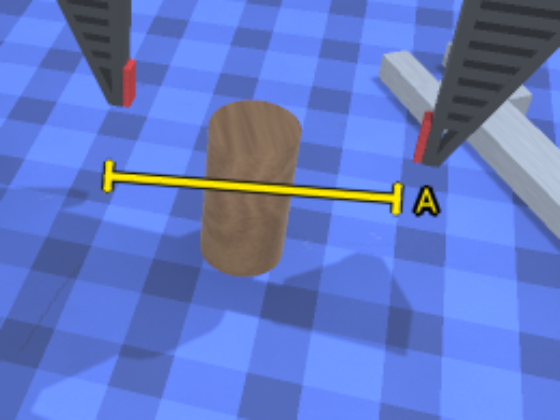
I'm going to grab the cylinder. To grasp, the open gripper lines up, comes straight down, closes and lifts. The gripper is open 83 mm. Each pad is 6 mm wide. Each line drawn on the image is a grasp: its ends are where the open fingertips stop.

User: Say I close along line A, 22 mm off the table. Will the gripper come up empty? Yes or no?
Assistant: No
